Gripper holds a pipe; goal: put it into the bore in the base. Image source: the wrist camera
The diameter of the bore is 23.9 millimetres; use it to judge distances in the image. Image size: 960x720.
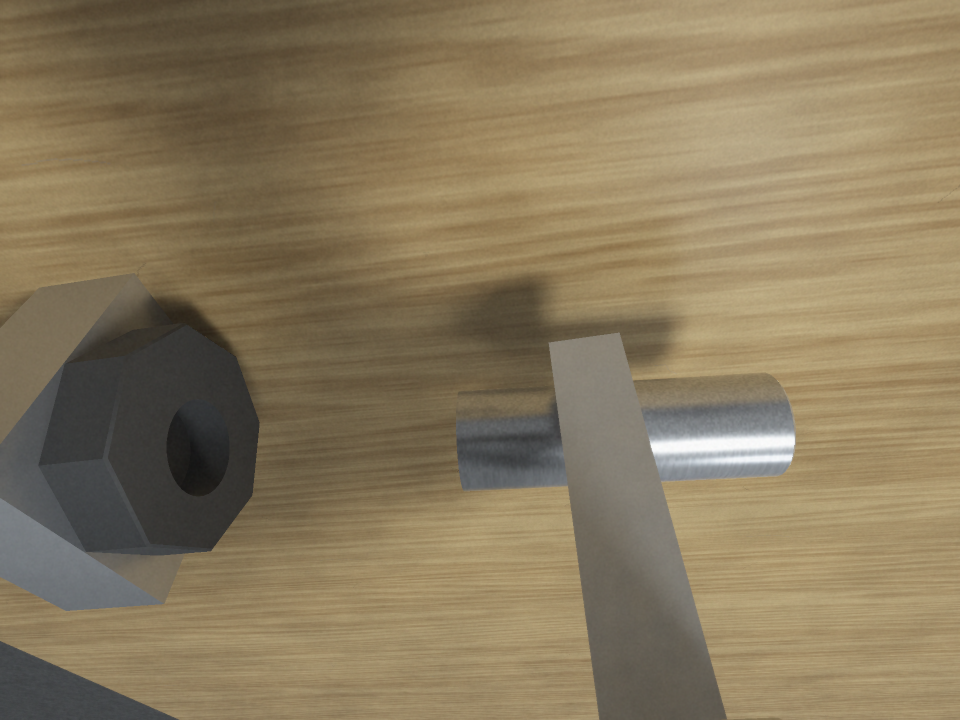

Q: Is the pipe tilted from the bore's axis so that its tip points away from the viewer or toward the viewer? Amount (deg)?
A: toward, 3°
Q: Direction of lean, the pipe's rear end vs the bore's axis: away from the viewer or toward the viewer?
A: away
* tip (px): (462, 440)
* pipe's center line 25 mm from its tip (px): (570, 434)
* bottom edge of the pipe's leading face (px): (464, 491)
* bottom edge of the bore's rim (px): (202, 495)
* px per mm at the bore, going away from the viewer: 2.6
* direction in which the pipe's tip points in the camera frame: [-1.00, 0.06, 0.07]
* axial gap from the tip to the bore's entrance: 65.6 mm
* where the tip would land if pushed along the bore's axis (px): (202, 467)
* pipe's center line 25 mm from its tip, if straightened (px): (570, 429)
